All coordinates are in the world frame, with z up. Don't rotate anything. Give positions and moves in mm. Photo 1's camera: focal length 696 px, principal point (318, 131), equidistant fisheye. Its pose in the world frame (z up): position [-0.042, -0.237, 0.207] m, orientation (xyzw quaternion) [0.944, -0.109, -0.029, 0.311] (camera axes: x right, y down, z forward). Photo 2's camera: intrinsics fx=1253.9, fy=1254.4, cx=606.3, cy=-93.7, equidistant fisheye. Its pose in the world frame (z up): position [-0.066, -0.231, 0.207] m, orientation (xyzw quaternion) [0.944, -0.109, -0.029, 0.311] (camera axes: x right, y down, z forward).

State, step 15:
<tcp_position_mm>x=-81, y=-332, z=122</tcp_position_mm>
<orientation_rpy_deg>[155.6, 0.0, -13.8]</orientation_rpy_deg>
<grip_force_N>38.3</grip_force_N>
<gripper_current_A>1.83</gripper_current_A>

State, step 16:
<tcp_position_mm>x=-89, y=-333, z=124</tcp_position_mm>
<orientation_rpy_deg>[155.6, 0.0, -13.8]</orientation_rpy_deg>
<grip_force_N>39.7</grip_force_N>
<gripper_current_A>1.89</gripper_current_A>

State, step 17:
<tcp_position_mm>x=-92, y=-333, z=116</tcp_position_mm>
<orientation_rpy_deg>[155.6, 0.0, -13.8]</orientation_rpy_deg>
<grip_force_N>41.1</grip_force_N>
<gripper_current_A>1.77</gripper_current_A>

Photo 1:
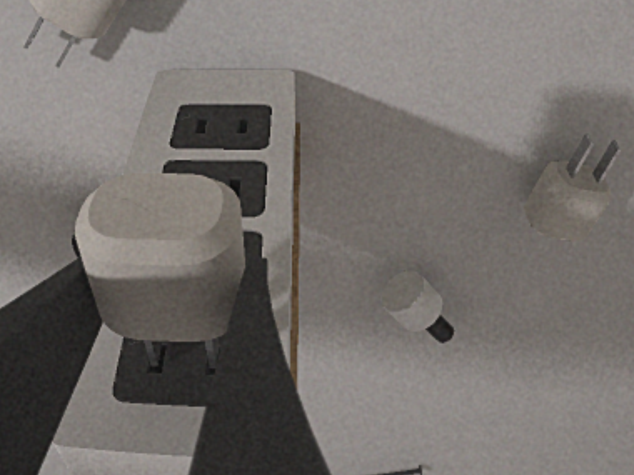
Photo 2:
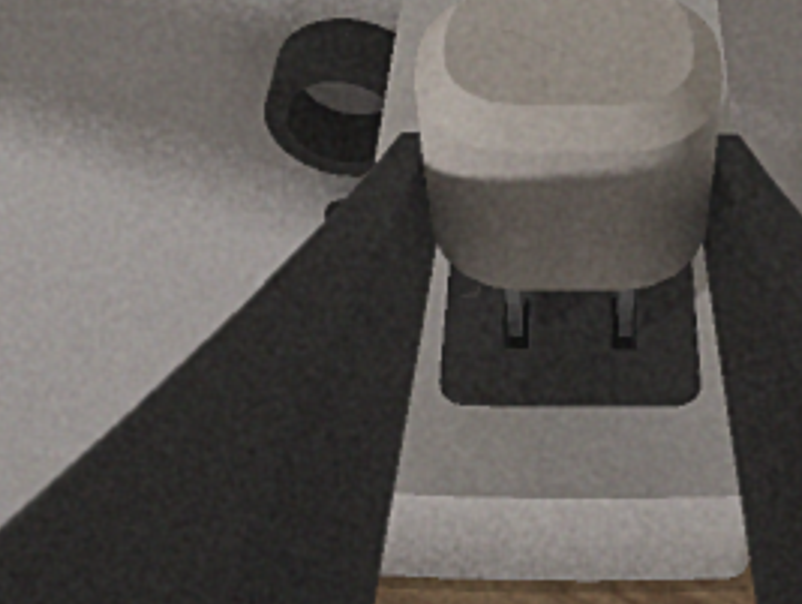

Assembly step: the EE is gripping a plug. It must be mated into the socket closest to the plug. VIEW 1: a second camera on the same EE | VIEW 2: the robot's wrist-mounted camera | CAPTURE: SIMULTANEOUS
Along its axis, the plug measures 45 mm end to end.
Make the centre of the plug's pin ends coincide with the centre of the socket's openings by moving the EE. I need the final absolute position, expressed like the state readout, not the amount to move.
x=-92, y=-334, z=116
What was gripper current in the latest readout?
1.77 A
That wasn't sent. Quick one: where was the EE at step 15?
x=-81, y=-332, z=122
